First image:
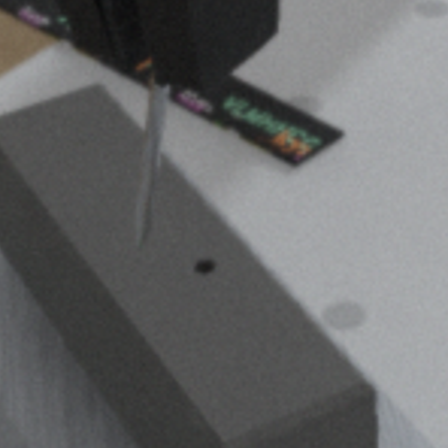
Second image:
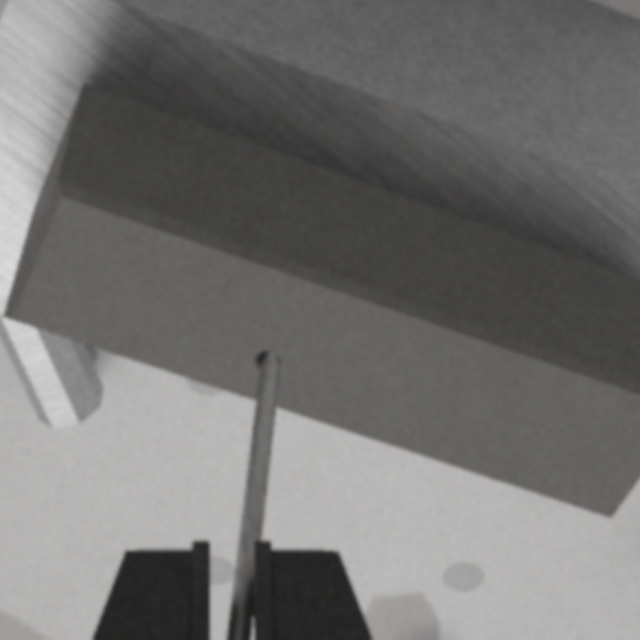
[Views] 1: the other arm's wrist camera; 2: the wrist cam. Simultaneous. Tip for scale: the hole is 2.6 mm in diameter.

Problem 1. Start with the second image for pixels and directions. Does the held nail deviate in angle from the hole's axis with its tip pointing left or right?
Right

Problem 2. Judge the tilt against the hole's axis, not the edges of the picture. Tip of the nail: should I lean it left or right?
Left.

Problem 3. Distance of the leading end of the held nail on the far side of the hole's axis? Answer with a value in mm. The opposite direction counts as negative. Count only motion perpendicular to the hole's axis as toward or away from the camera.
-9.6

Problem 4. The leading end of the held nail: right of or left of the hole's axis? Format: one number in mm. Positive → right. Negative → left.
0.5

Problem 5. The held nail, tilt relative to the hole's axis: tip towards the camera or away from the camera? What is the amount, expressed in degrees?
Towards, 12 degrees

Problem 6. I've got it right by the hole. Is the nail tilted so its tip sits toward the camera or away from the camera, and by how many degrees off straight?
Tip toward the camera, 12°
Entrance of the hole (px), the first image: (204, 266)
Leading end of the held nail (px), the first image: (139, 248)
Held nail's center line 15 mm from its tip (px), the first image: (153, 137)
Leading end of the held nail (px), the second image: (272, 346)
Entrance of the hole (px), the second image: (267, 360)
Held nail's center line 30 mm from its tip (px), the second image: (239, 632)
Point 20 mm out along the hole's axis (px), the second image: (265, 498)
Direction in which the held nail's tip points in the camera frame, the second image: [0.13, -0.61, 0.78]
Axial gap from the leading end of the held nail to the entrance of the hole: 8.8 mm
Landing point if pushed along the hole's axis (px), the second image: (273, 291)
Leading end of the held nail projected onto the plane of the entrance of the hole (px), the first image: (147, 305)

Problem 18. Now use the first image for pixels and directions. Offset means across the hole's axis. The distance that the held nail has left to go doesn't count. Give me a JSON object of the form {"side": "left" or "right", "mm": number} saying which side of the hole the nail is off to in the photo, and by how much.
{"side": "left", "mm": 7.4}

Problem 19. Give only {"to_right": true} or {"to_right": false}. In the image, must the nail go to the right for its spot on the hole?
{"to_right": true}

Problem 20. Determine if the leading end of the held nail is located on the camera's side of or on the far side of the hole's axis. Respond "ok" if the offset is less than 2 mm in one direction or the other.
Camera's side

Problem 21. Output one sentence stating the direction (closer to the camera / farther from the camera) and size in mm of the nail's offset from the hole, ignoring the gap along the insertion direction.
The nail is 6.2 mm closer to the camera.
